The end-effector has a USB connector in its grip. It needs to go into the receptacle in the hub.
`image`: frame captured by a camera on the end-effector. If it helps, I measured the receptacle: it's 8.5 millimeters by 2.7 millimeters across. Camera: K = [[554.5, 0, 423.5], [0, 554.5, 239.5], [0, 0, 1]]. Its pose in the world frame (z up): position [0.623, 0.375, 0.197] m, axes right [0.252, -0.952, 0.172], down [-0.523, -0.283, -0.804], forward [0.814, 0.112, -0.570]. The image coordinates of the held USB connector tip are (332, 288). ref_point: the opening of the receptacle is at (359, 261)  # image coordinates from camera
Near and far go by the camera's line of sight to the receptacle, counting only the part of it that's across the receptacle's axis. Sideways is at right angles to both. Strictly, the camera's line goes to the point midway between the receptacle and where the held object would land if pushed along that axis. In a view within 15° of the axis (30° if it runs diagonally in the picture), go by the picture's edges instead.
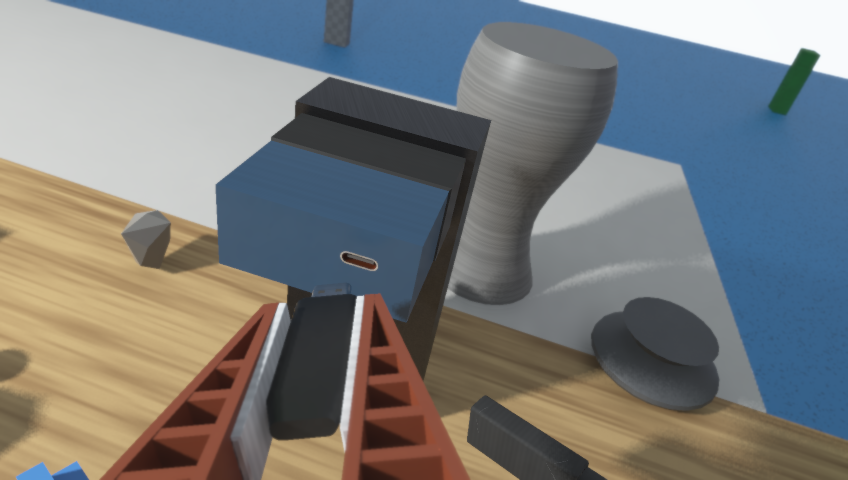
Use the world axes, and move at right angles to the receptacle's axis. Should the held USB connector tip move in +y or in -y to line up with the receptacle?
-y

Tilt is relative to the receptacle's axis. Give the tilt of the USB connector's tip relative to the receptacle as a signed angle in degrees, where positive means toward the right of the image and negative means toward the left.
-11°

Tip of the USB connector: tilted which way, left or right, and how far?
11° to the left

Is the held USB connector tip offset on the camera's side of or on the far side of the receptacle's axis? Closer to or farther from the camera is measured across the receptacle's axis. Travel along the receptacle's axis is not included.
far side

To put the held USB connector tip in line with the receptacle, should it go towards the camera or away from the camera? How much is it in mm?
towards, 1.4 mm

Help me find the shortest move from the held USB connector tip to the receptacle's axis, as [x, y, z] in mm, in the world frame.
[0.0, -2.1, 0.7]

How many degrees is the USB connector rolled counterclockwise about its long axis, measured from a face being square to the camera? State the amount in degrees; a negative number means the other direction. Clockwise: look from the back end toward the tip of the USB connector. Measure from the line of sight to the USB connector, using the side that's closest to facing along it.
+19

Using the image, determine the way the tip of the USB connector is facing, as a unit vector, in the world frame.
[0.95, 0.26, -0.18]

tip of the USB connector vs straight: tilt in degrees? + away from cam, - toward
+15°

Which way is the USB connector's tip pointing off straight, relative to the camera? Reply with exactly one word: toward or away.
away

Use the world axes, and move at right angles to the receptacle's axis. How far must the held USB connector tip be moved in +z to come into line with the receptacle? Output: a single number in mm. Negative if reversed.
+0.7

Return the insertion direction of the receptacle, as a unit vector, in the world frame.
[1.00, 0.00, 0.00]

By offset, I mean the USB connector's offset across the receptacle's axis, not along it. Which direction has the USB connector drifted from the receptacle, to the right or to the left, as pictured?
It has drifted to the left.

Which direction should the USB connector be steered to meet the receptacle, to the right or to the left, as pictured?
It should be steered to the right.

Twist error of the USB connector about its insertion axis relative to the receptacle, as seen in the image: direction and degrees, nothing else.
counterclockwise 16°

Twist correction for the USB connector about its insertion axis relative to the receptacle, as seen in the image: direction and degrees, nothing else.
clockwise 16°
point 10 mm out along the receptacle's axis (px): (343, 286)
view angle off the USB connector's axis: 31°
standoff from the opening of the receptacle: 10.7 mm
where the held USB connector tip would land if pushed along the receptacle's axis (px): (350, 260)
